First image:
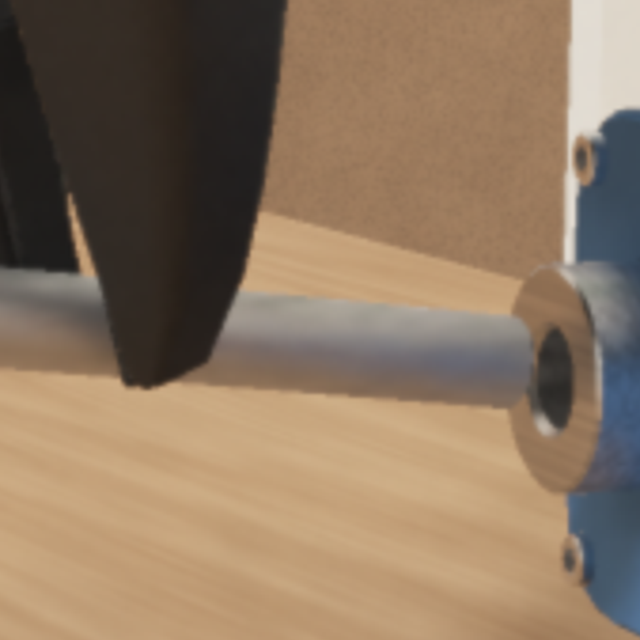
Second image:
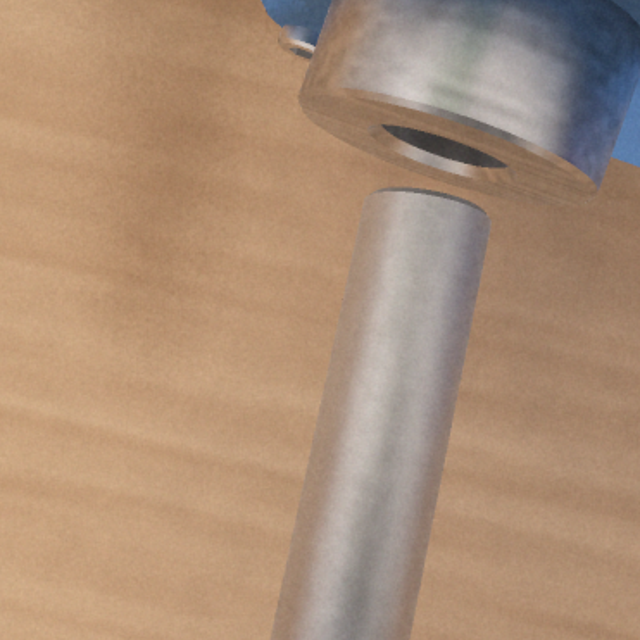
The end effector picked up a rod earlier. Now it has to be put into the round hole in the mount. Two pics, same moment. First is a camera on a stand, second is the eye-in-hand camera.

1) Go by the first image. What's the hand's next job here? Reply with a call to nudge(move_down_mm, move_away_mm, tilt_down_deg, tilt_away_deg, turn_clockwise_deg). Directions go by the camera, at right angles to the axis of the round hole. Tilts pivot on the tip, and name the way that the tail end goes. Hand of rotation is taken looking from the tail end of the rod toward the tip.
nudge(1.8, 0.5, 6, 8, 0)
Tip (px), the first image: (512, 362)
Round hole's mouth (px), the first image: (549, 379)
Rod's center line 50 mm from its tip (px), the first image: (34, 321)
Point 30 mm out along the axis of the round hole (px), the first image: (254, 393)
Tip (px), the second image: (428, 205)
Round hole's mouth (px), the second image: (441, 154)
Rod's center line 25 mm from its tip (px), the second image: (354, 566)
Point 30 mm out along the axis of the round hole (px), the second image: (300, 549)
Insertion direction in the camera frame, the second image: [0.34, -0.94, -0.01]
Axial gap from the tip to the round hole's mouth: 4.0 mm
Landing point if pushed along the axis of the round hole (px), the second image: (447, 151)
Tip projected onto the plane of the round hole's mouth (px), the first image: (551, 360)
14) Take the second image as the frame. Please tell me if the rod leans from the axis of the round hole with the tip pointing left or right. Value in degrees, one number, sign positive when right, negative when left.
-8
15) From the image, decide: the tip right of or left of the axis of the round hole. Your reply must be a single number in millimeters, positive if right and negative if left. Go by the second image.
0.4
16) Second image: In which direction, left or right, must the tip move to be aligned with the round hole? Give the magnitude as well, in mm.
Left, 0.4 mm
